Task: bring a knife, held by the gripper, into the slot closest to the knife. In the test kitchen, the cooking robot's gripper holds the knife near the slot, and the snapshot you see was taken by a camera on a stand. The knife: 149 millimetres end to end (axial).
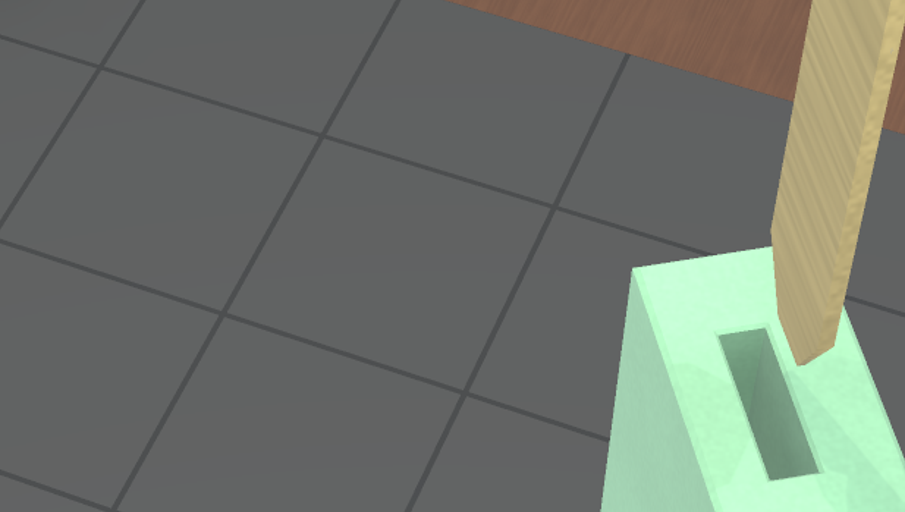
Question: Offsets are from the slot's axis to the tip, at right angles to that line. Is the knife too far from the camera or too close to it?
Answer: Too far from the camera, by 0.7 mm.
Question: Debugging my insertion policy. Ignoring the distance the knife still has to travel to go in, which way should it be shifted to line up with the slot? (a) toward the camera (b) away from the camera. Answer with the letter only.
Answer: a
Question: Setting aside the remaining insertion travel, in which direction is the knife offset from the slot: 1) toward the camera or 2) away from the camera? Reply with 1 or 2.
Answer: 2
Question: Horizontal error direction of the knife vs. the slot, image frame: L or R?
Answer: R
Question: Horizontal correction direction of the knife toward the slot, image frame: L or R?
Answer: L
